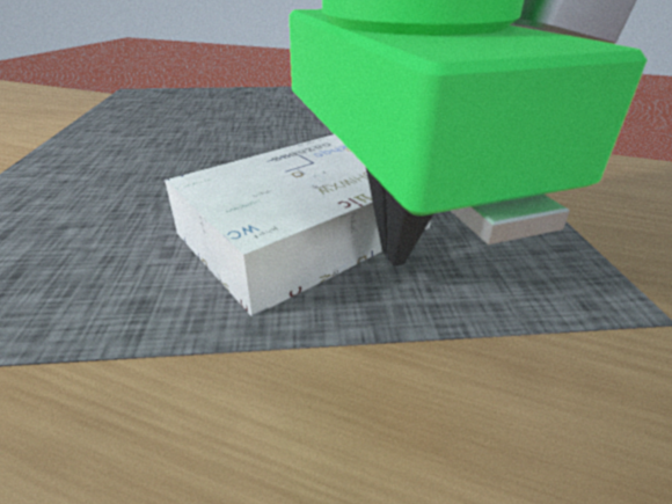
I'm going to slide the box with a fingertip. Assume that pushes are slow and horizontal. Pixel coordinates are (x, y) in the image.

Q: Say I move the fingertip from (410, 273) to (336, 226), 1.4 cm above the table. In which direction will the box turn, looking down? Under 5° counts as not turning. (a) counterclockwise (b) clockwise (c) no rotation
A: c
